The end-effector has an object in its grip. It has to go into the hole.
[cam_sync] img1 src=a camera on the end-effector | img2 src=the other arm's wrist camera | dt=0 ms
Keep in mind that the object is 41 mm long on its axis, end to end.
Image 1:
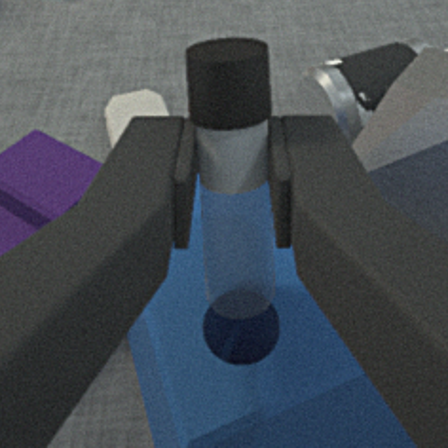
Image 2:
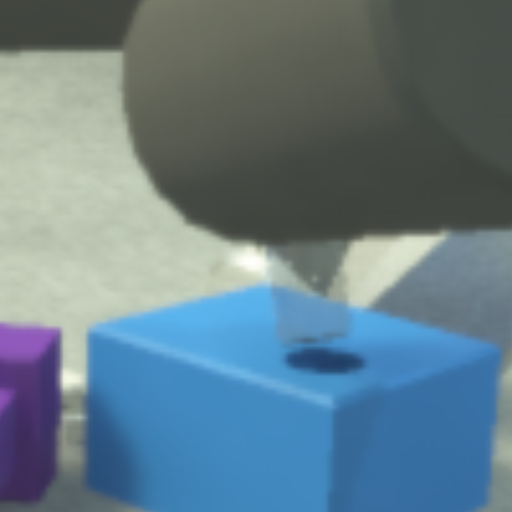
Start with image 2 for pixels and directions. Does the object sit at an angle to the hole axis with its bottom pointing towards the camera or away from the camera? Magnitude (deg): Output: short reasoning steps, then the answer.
If it were straight, the object would be seen about 73° from end-on
It's seen about 86° from end-on
Its tail end leans 86 - 73 = 13° away from the camera, so its bottom points towards the camera
=> 13° towards
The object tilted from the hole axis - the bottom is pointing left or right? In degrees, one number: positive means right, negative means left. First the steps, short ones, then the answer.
Bottom at x=315, y=339
10 mm back along its center line: x=307, y=274
If it were straight, that would be at x=319, y=276
The difference has a component of 12.6 px left
At about 6.57 px/mm, that's 12.6 / 6.57 = 1.9 mm
Its tail end leans asin(1.9 / 10) = 11° that way, so its bottom points right
=> 11
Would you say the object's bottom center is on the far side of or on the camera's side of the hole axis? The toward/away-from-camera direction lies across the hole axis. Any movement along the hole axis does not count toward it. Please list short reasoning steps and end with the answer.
Image 2: bottom at x=315, y=339, hole at x=324, y=360
Image 1: bottom at x=241, y=296, hole at x=241, y=325
Let g be the gap along the axis, d the offset away from image 2's camera, and s the offset to the right in image 2
s ≈ -1.5 mm
In image 2 it looks 3.2 mm out along the axis: 0.96 g + 0.3 d = 3.2
In image 1 it looks 3.9 mm out along the axis: 0.61 g + 0.7 d - 0.38 s = 3.9
Solving: g = 2.5 mm, d = 2.5 mm
=> far side
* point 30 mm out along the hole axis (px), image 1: x=243, y=172
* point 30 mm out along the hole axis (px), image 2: x=336, y=166
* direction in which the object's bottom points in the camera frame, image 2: [0.13, 0.99, 0.02]
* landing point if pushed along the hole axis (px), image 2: x=314, y=355
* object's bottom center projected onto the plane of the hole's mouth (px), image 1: x=241, y=308
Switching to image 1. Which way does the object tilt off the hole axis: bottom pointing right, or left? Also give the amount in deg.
4° right
